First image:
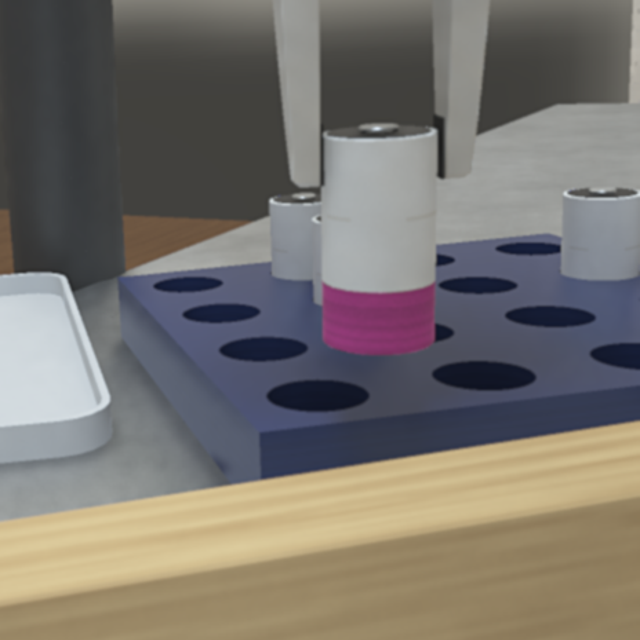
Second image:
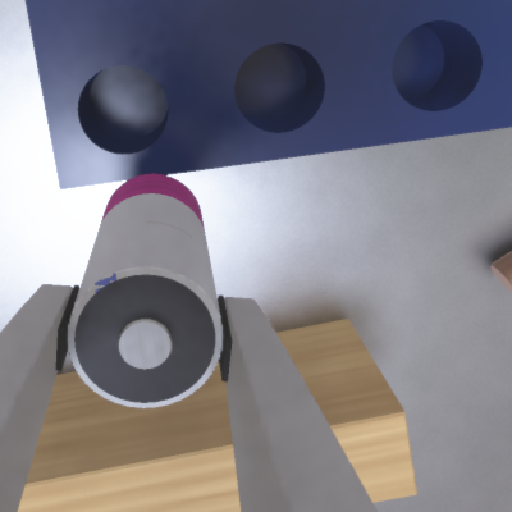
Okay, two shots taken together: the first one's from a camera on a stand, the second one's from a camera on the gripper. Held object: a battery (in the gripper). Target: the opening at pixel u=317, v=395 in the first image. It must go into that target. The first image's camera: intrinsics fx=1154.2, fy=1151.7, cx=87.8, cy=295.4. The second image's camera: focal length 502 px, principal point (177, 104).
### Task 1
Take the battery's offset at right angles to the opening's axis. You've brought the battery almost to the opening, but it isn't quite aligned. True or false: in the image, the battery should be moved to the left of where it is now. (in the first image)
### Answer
True
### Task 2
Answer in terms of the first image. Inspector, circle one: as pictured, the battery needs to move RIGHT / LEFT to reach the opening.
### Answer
Left
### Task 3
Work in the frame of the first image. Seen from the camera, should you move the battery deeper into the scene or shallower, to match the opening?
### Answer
Deeper
